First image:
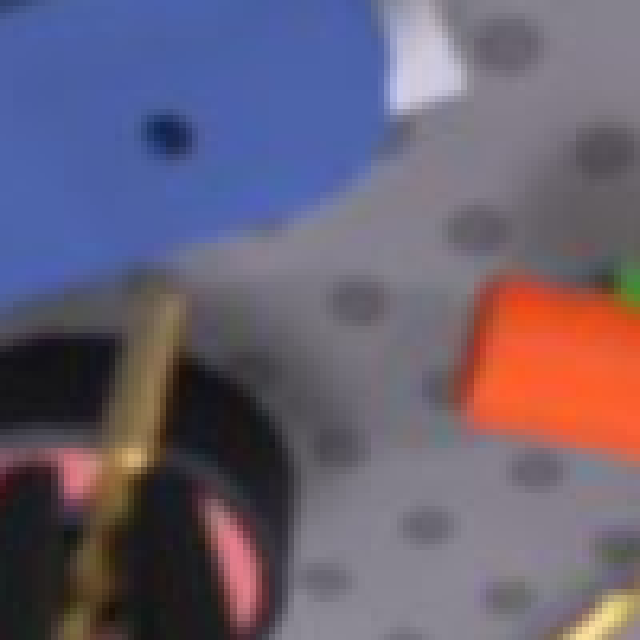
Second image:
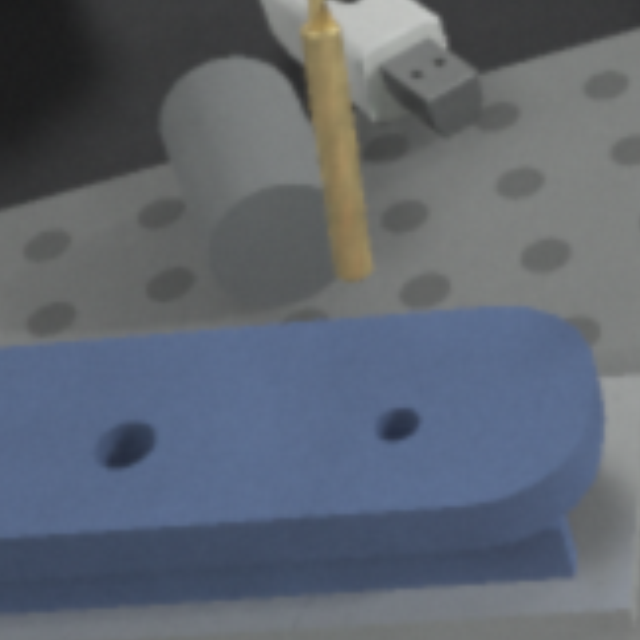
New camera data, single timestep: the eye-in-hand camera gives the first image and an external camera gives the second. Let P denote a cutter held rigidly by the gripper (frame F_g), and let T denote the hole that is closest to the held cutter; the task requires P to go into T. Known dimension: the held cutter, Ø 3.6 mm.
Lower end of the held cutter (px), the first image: (158, 304)
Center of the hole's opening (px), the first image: (167, 137)
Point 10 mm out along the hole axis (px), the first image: (153, 207)
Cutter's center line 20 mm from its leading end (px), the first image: (128, 433)
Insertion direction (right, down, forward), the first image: [0.15, -0.69, 0.70]
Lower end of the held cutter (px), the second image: (353, 274)
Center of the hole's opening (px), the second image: (397, 424)
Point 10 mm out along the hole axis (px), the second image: (372, 354)
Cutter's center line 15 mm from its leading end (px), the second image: (334, 131)
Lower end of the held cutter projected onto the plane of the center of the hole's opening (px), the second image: (408, 433)
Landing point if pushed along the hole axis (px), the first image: (187, 144)
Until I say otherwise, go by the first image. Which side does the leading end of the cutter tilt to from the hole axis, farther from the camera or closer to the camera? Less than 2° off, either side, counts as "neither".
Farther
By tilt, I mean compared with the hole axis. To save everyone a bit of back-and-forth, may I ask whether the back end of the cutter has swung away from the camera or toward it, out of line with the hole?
Toward
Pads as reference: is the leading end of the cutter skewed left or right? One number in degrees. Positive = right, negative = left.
6
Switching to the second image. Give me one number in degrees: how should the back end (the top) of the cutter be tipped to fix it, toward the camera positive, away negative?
+8°
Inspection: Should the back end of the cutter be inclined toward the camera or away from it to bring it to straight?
The back end should be inclined 8° toward the camera.
